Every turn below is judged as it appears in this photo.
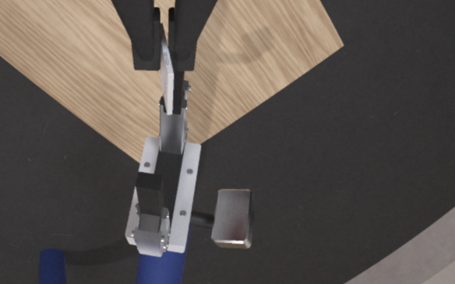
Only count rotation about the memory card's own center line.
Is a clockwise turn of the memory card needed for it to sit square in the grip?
Yes
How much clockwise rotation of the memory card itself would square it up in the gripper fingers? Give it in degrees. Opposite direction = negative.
+10
